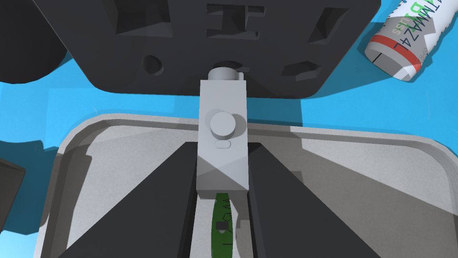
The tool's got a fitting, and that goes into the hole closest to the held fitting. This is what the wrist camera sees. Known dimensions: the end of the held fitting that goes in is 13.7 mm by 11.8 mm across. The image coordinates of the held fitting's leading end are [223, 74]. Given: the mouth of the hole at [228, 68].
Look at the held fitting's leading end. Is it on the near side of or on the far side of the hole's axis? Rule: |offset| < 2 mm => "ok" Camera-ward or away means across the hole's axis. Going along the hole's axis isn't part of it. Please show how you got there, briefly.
Leading end at [223, 74], hole at [228, 68]
Gap along the axis ≈ 0.2 mm
Pushed straight in, it lands at [223, 73]
Its miss has a component of 4.8 px to the far side
Scale that way ≈ 1.22 px/mm
Offset = 4.8 / 1.22 = 3.9 mm
Answer: Far side
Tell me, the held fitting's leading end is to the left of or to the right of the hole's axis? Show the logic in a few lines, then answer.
Leading end at [223, 74], hole at [228, 68]
Gap along the axis ≈ 0.2 mm
Pushed straight in, it lands at [223, 73]
Its miss has a component of 4.7 px left
Scale that way ≈ 2.59 px/mm
Offset = 4.7 / 2.59 = 1.8 mm
Answer: Left
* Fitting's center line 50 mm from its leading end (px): [222, 204]
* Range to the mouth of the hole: 13.5 cm
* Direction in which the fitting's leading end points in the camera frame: [0.00, -0.95, 0.31]
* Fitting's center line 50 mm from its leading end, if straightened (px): [221, 204]
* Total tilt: 0°
